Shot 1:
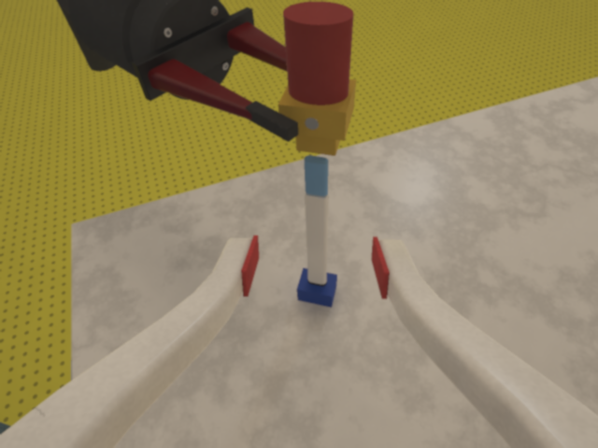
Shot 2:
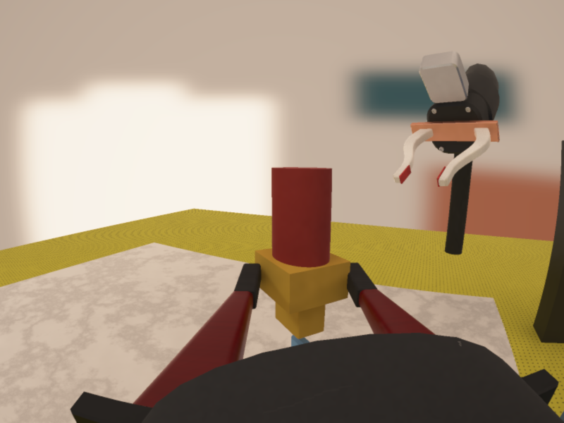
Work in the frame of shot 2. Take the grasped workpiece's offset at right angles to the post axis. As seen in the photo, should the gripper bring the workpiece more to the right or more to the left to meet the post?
It should bring it more to the right.
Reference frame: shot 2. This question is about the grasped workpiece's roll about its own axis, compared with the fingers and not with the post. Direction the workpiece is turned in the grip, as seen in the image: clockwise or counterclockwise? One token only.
counterclockwise
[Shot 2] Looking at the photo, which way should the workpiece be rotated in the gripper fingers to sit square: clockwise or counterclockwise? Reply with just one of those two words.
clockwise
